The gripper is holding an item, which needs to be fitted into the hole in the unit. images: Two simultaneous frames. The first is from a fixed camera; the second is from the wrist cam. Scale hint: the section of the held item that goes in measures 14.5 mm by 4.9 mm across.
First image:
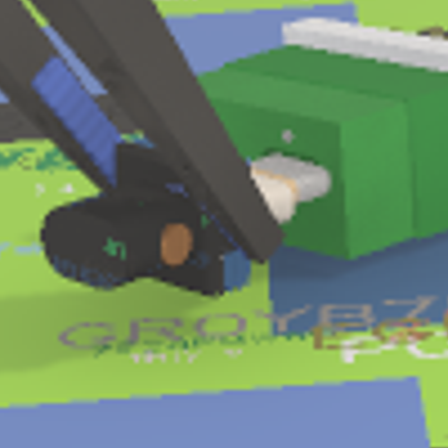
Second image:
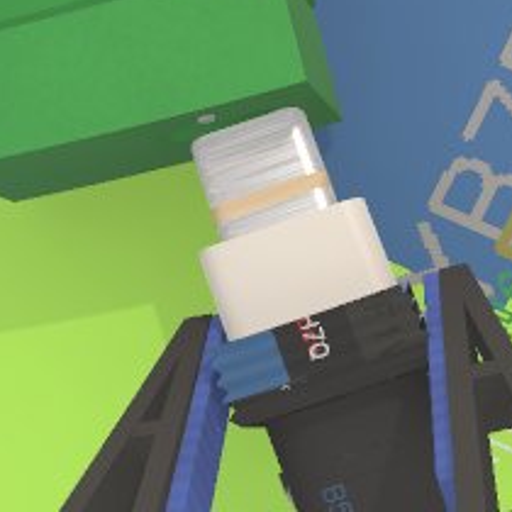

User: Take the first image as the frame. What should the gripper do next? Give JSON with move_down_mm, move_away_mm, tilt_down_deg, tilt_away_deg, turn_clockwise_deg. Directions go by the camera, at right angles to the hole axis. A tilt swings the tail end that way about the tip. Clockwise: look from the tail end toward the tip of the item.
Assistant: {"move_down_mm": -1.7, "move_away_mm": 2.8, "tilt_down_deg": -1, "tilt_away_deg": 6, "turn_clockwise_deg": -6}
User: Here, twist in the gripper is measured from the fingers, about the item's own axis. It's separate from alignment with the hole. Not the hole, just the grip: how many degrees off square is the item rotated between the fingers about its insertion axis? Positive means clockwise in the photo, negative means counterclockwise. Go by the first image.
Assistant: 5°
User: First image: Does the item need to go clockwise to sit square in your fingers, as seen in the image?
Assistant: No
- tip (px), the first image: (300, 174)
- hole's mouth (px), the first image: (290, 166)
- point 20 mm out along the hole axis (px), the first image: (205, 194)
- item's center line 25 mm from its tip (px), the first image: (202, 207)
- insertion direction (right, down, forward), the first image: [0.74, -0.30, 0.61]
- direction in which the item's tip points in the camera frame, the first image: [0.67, -0.29, 0.68]
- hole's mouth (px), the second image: (218, 126)
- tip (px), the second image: (246, 127)
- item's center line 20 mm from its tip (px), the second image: (300, 279)
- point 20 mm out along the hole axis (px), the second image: (256, 283)
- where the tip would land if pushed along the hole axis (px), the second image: (244, 120)
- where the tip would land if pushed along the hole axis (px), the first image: (303, 173)
